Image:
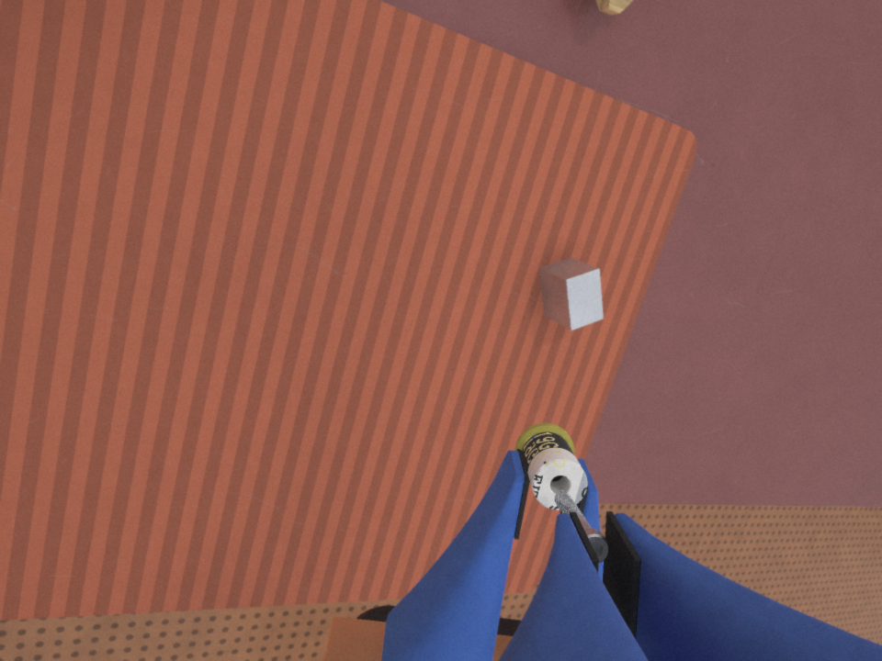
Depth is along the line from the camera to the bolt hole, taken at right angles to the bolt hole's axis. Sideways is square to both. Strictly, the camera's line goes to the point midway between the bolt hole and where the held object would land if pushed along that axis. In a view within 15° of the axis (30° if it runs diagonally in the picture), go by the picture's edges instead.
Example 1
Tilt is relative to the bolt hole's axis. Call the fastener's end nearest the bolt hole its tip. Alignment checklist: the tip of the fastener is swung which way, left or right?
left

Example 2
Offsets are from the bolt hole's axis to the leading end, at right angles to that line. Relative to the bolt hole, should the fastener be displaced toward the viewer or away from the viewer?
Toward the viewer

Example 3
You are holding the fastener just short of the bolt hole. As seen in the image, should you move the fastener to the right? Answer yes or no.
Yes

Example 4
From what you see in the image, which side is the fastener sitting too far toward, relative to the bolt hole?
The left

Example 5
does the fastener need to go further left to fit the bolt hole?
no

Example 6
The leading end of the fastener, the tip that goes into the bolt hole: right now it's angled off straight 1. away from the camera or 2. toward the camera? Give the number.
1

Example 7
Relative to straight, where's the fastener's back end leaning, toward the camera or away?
It's leaning toward the camera.

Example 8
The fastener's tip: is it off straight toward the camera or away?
Away, by 6.1°.
